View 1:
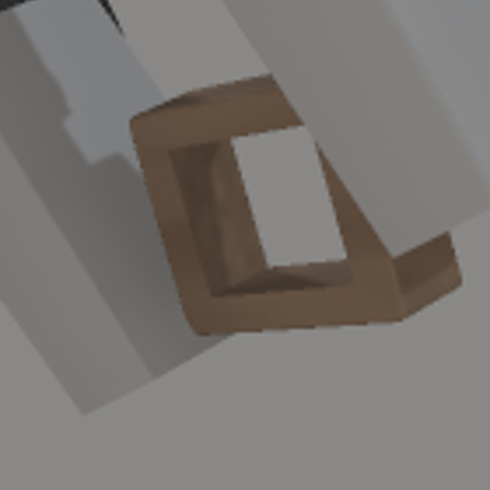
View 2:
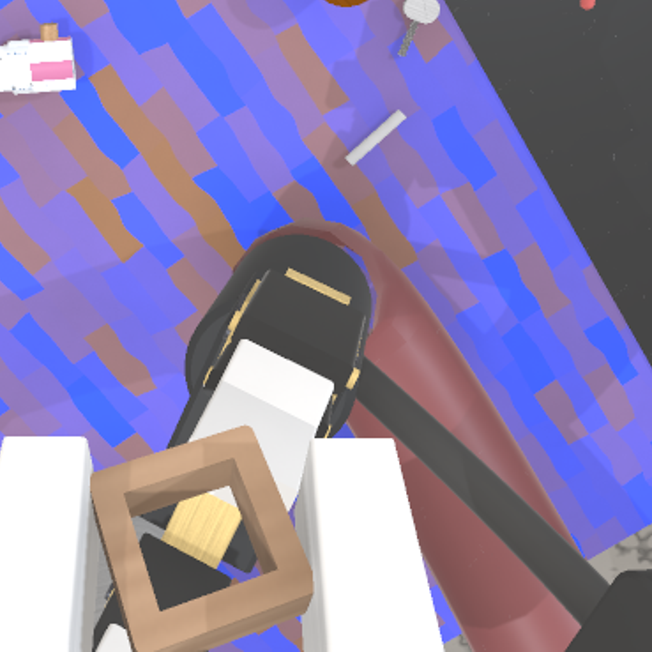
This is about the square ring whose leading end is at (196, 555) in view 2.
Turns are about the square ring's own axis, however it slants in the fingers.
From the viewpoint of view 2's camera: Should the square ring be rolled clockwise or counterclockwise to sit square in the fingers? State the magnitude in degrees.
Clockwise, 20 degrees

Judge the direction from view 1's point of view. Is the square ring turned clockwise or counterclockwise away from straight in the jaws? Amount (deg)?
Clockwise, 20 degrees

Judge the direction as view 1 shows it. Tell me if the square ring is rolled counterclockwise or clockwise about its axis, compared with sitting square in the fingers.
Clockwise

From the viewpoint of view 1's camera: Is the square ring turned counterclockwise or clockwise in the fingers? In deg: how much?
Clockwise, 20 degrees
